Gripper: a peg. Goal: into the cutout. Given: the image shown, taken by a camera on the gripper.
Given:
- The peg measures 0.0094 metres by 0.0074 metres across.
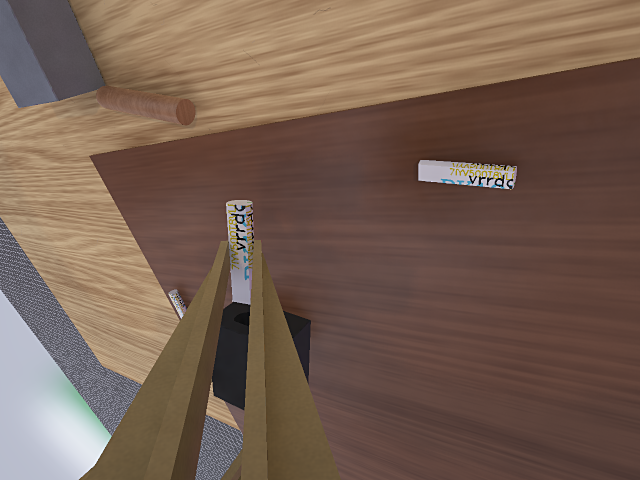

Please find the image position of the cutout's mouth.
x=247, y=319
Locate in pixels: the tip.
x=244, y=300
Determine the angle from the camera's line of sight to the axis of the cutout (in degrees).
55.3
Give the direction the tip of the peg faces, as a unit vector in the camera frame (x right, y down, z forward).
[-0.01, 0.93, 0.36]
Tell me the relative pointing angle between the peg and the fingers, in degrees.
90.0
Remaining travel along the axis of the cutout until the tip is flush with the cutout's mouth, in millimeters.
8.1 mm
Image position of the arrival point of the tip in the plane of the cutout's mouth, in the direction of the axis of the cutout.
x=245, y=317
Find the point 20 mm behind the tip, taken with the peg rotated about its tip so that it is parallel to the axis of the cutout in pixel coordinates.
x=242, y=254
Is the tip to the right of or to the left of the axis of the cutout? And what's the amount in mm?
0.6 mm left
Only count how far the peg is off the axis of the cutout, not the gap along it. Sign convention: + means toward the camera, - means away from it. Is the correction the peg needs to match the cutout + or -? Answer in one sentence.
The correction is +.
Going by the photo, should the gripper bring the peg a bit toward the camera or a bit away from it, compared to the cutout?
A bit toward the camera, 2.0 mm.
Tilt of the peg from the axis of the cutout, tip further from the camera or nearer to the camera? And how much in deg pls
4.5° nearer
